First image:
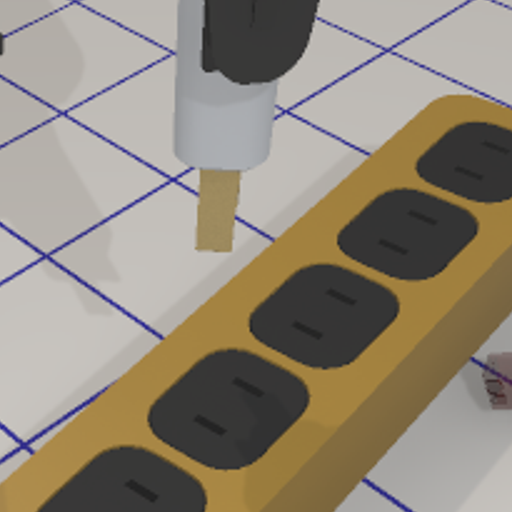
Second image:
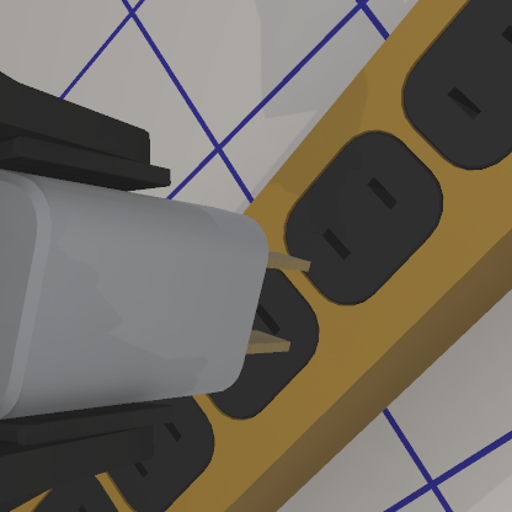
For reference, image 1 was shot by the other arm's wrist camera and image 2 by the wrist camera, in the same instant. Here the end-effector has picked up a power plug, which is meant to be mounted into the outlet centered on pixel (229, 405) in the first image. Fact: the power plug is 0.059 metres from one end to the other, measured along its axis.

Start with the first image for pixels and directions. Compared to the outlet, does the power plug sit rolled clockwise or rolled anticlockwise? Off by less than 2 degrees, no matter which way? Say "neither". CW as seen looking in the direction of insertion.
Anticlockwise

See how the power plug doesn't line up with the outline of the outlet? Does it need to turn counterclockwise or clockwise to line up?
clockwise

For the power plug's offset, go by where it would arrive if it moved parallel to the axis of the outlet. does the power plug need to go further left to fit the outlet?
no

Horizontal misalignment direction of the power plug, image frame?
left

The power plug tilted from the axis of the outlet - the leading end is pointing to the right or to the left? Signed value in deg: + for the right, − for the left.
0.0

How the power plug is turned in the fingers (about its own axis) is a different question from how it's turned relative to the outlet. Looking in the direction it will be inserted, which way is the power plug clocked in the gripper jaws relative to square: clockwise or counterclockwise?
Clockwise

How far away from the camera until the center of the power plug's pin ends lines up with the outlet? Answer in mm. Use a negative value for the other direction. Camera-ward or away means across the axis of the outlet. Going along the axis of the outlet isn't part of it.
-14.7

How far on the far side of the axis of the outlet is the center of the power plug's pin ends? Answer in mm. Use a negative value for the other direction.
14.7
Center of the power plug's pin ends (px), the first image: x=217, y=227
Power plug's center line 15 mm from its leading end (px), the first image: x=223, y=151
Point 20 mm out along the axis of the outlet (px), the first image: x=237, y=326
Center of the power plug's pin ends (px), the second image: x=283, y=301
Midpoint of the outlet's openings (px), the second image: x=358, y=219
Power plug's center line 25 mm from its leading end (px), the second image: x=186, y=298
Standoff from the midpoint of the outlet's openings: 29.6 mm
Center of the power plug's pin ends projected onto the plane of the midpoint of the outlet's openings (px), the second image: x=365, y=303
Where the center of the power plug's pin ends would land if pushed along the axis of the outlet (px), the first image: x=207, y=351

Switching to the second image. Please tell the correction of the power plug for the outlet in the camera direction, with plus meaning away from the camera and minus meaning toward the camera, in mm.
+3.7 mm

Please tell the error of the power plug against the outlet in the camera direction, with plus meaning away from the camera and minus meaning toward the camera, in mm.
-3.7 mm
